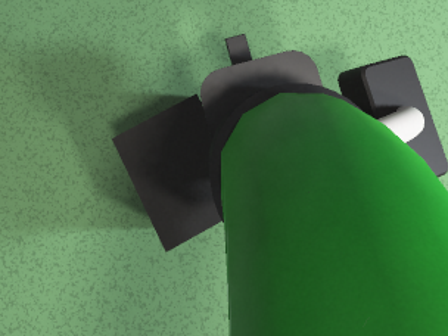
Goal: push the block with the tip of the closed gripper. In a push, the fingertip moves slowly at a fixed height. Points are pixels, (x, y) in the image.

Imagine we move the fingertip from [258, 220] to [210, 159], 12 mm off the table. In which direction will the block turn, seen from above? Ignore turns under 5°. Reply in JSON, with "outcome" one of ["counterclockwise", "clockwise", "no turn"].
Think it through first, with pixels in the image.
In the image, it goes mostly up.
The center of mass is at [183, 165].
The push's line passes right of the center of mass.
Pushing up, right of the center of mass, turns it counterclockwise.
Answer: {"outcome": "counterclockwise"}
